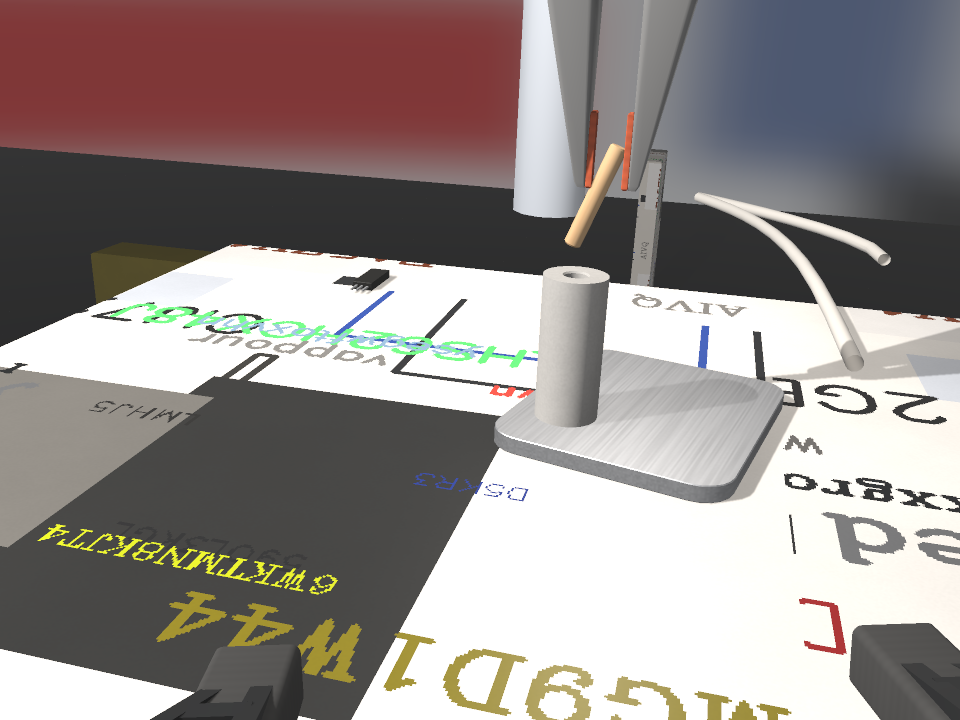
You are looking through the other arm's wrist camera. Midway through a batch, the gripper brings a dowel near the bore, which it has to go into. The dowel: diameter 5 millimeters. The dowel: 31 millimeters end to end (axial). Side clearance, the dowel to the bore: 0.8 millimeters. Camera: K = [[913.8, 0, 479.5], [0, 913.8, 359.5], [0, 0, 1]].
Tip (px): (571, 244)
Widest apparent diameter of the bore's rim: 24 px
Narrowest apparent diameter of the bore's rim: 6 px
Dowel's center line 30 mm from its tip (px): (618, 149)
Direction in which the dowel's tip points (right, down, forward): [-0.39, 0.83, 0.40]
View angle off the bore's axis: 75°
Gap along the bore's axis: 5.1 mm
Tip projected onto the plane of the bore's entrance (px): (570, 261)
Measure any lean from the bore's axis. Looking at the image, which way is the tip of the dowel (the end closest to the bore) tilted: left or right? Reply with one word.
left
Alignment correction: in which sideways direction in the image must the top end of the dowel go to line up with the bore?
Left
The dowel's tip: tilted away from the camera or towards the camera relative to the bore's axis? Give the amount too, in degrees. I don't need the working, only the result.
Away, 2°
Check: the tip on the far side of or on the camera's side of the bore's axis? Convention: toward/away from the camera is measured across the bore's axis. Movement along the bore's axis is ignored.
Far side
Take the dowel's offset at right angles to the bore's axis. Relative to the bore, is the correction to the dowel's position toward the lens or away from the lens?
Toward the lens
